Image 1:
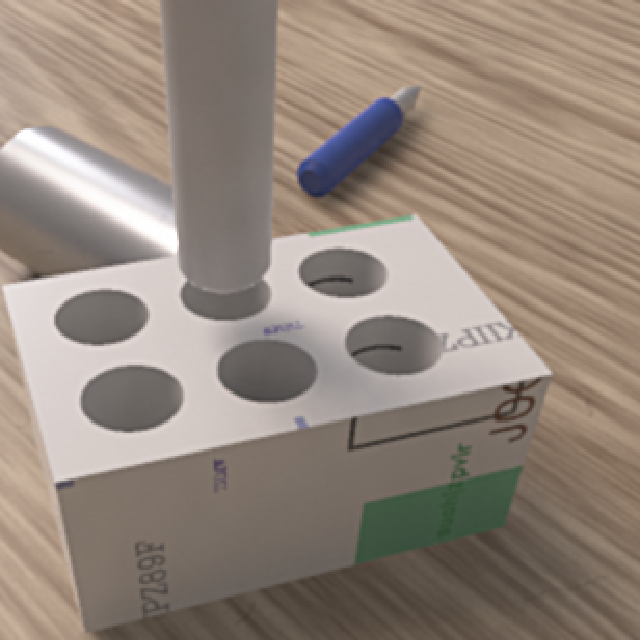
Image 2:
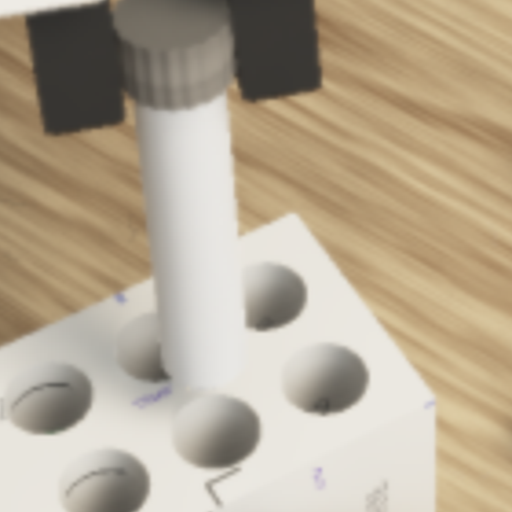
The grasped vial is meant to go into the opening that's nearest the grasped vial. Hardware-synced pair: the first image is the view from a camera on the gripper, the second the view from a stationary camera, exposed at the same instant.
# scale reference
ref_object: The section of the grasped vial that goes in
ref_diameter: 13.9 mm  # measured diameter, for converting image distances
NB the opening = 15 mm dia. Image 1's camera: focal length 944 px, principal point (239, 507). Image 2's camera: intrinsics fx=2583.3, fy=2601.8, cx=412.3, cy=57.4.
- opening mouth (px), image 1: (225, 293)
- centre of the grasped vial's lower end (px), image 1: (224, 265)
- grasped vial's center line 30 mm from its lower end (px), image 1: (220, 70)
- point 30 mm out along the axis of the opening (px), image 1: (224, 111)
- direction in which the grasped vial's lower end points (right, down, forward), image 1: [0.00, 0.60, 0.80]
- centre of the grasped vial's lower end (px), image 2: (205, 360)
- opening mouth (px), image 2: (216, 431)
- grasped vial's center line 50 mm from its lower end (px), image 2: (182, 129)
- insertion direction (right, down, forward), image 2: [0.00, 0.69, 0.72]
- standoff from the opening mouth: 10 mm
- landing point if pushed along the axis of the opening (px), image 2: (208, 397)
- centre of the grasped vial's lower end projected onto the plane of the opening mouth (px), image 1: (225, 319)

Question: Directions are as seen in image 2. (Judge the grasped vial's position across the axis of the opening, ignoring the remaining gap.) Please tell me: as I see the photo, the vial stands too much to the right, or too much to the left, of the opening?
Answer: Too much to the left

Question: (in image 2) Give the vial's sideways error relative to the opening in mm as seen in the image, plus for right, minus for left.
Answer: -1 mm

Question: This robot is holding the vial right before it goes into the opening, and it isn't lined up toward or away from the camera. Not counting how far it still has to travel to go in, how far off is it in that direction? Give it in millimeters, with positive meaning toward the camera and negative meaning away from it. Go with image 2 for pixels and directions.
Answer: -7 mm

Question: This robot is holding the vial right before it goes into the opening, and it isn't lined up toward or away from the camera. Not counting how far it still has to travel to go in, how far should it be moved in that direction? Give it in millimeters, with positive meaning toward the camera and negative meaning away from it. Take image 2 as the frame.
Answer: +7 mm

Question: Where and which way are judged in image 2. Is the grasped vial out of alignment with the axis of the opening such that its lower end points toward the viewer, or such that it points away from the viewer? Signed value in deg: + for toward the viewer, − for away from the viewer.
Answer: +5.9

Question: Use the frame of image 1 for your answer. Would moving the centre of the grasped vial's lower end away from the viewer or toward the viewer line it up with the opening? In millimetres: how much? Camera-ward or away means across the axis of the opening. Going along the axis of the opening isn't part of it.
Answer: away, 7 mm

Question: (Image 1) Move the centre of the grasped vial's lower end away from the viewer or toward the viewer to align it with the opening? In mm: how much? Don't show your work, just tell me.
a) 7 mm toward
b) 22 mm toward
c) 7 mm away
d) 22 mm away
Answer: c

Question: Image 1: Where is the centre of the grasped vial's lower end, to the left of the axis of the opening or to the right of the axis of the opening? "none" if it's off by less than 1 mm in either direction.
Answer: none
